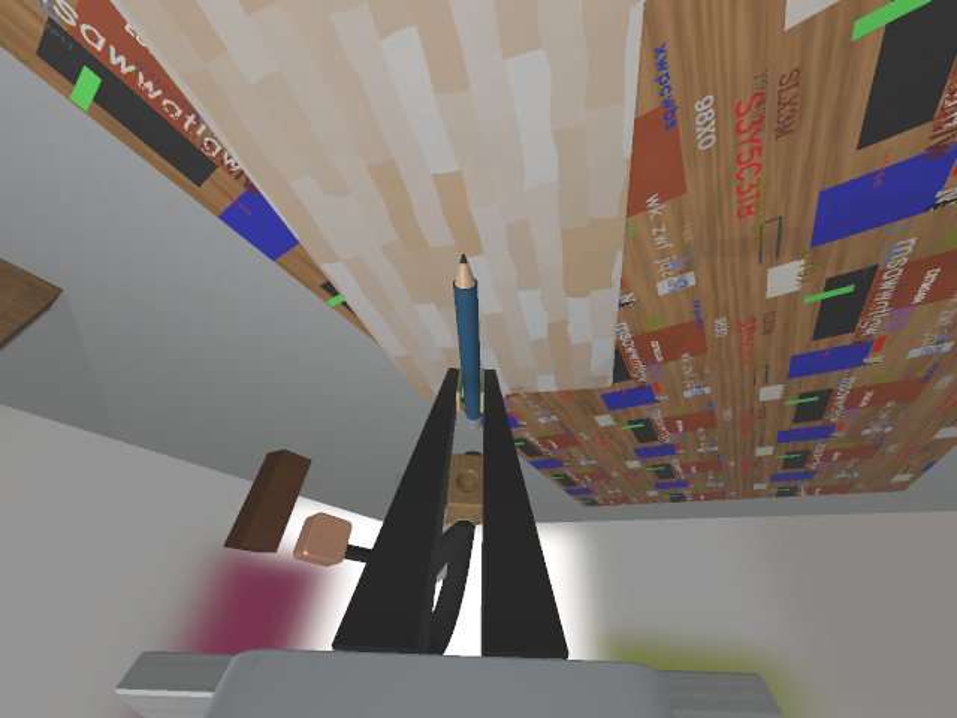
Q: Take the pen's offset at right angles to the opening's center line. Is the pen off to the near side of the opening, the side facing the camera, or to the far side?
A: far
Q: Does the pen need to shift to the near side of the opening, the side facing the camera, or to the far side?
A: near
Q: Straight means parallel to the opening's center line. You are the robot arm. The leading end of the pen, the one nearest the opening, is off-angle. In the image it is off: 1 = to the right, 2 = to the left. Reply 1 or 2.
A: 1
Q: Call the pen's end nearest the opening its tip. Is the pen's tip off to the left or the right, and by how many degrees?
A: The right, 7°
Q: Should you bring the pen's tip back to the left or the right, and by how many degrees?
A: The left, 7°
